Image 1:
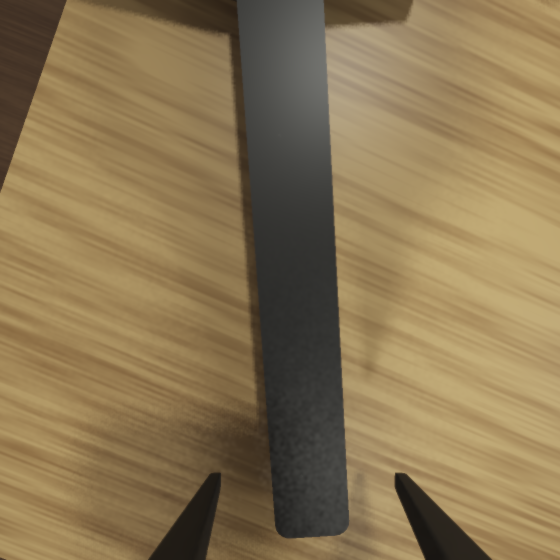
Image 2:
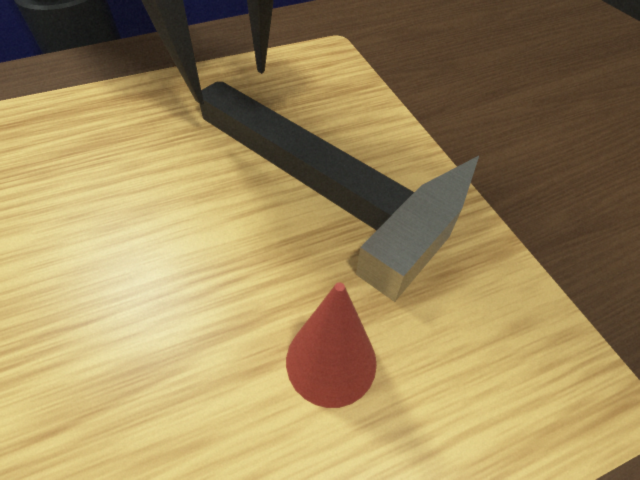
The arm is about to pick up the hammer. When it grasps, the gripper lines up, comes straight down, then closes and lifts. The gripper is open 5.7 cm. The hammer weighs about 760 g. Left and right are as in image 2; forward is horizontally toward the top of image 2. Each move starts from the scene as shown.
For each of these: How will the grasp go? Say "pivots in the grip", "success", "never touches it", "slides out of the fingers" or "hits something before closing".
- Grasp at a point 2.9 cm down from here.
pivots in the grip
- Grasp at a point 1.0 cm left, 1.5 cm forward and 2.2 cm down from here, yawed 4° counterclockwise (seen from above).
pivots in the grip
